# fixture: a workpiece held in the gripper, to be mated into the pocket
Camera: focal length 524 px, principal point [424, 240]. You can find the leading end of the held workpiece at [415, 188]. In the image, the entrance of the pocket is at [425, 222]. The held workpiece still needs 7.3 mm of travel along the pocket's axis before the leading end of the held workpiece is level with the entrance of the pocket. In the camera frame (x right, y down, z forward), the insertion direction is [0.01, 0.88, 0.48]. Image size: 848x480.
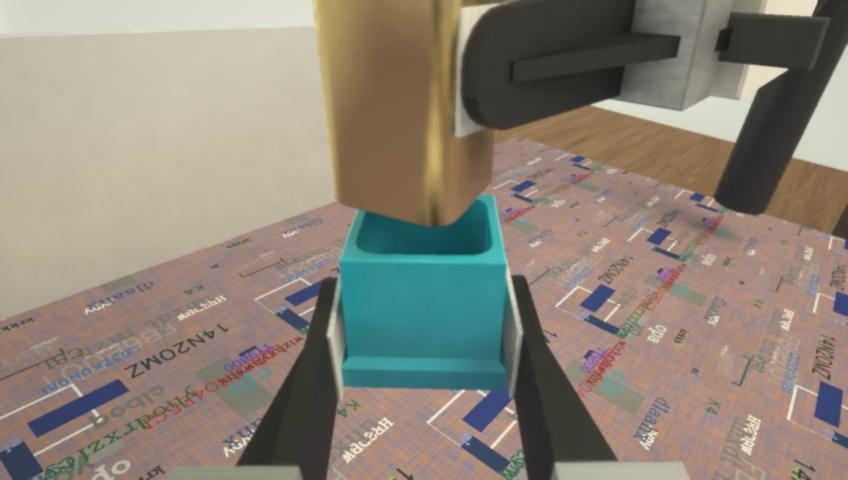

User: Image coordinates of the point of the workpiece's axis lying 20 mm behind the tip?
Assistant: [413, 84]

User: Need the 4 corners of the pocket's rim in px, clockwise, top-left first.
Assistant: [370, 196], [485, 197], [494, 256], [351, 253]

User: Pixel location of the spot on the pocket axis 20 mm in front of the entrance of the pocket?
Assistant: [425, 124]

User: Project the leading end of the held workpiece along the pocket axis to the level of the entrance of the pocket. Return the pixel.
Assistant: [415, 222]

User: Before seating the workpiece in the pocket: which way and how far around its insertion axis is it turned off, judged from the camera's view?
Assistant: clockwise 25°

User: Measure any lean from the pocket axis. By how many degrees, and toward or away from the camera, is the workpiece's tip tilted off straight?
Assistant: 3 degrees, away from the camera.

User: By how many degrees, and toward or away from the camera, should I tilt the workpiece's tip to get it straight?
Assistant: 3 degrees, toward the camera.

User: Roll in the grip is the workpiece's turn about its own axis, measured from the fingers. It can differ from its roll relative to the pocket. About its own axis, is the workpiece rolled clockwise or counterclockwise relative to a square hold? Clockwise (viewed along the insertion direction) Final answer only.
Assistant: Counterclockwise

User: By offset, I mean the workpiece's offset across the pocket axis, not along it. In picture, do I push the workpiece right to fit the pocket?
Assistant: Yes

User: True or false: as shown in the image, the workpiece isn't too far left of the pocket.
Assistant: False
